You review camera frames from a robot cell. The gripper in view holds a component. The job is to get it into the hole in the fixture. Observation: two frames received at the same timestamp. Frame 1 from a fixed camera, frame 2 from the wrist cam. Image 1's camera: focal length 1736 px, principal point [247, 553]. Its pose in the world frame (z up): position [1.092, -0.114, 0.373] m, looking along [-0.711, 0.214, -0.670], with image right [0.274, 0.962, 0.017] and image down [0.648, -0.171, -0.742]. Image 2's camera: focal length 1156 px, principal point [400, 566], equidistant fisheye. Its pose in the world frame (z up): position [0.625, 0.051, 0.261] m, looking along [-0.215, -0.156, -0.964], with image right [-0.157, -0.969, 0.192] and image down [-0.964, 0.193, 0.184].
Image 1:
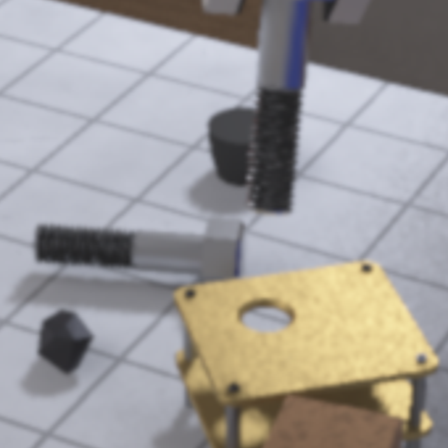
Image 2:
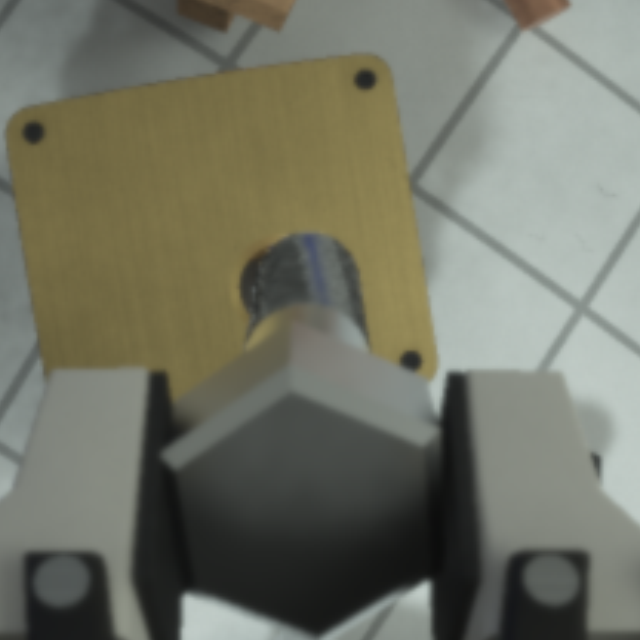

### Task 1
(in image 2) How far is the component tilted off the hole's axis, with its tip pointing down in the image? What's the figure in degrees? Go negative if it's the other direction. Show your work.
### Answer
Tip at [307, 279]
50 mm back along its center line: [306, 399]
If it were straight, that would be at [359, 251]
The difference has a component of 146.7 px down in the image
At about 8.96 px/mm, that's 146.7 / 8.96 = 16.4 mm
Its rear end leans asin(16.4 / 50) = 19° that way, so its tip points up in the image
Answer: -19
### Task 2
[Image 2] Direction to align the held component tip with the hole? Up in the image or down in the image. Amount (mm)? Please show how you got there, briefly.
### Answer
Tip at [307, 279], hole at [283, 286]
Gap along the axis ≈ 39.1 mm
Pushed straight in, it lands at [283, 291]
Its miss has a component of 5.3 px down in the image
Scale that way ≈ 5.34 px/mm
Offset = 5.3 / 5.34 = 1.0 mm
Answer: 1.0 mm up
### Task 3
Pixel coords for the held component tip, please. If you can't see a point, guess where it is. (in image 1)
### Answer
[268, 210]
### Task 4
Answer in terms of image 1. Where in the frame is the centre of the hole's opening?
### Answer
[266, 314]
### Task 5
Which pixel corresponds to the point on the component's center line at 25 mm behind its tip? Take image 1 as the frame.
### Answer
[276, 130]
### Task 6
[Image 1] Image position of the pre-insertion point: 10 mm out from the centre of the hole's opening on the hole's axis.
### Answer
[267, 289]
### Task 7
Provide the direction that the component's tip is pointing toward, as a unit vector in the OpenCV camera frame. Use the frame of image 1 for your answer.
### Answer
[-0.09, 0.92, 0.38]
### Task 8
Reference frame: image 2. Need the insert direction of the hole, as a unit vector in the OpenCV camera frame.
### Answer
[-0.19, -0.18, 0.96]
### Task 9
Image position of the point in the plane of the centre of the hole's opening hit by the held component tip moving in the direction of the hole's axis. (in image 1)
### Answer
[265, 313]
